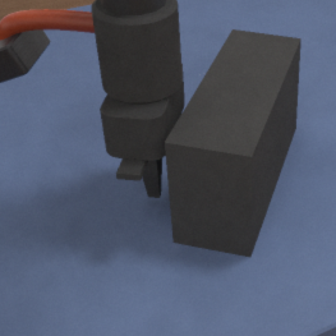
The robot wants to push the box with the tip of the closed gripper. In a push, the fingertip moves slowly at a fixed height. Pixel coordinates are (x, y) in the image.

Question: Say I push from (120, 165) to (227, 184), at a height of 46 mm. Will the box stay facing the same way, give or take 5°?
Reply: No.
